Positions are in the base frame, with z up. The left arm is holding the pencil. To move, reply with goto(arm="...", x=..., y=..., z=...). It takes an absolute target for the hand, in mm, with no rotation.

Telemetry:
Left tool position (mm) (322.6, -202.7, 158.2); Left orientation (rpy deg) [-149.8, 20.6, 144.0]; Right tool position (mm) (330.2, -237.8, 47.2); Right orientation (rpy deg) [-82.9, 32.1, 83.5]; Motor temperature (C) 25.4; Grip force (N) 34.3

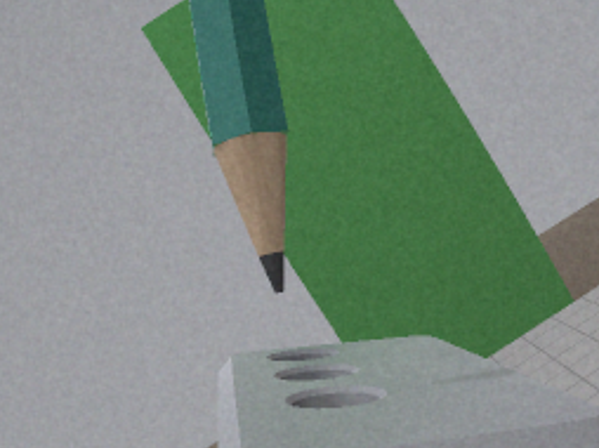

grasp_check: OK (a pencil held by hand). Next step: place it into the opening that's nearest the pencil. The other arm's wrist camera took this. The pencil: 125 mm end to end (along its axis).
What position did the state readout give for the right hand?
(330.2, -237.8, 47.2)
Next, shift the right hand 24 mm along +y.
goto(arm="right", x=330.2, y=-213.8, z=47.2)
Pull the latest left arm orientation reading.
[-149.8, 20.6, 144.0]
